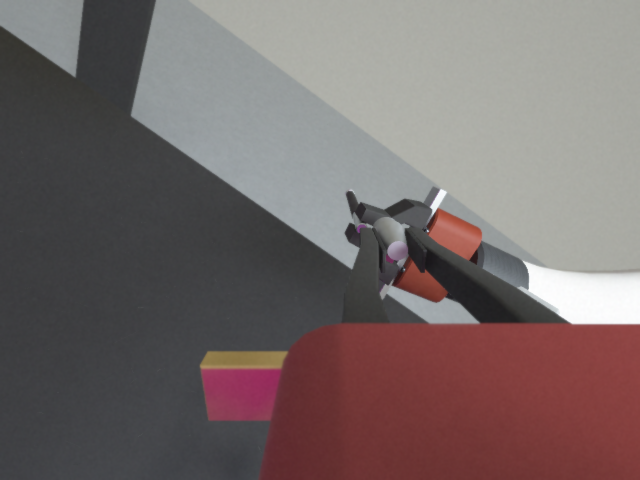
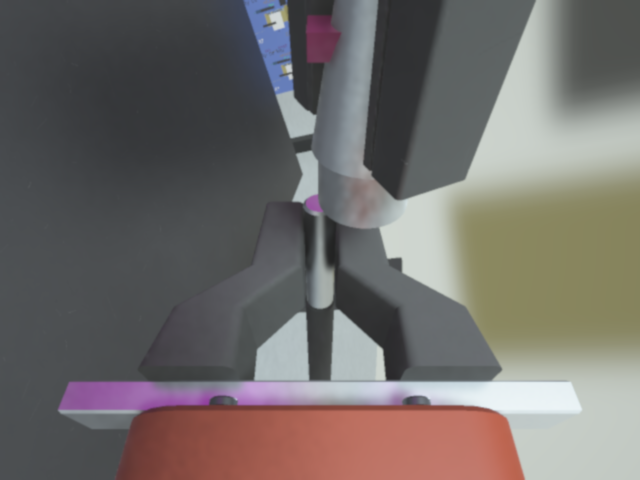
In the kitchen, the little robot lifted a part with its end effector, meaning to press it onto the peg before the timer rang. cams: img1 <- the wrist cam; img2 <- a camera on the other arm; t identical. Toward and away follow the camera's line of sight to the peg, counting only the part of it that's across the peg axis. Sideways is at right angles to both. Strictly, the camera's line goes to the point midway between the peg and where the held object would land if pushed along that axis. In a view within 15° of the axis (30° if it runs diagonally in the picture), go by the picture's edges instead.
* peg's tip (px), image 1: (362, 229)
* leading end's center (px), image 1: (385, 229)
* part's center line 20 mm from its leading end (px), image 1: (390, 239)
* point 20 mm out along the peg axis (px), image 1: (365, 237)
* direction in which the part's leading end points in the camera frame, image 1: [0.00, -0.31, 0.95]
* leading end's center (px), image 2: (362, 199)
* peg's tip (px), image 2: (320, 202)
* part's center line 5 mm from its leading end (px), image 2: (364, 179)
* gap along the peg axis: 1.04 cm
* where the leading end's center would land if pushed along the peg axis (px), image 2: (358, 236)
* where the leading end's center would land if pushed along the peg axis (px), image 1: (382, 225)

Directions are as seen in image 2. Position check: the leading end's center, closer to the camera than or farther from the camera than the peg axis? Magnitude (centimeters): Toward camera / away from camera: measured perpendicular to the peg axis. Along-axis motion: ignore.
1.14 cm closer

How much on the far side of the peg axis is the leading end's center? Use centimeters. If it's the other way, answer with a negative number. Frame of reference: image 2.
-1.14
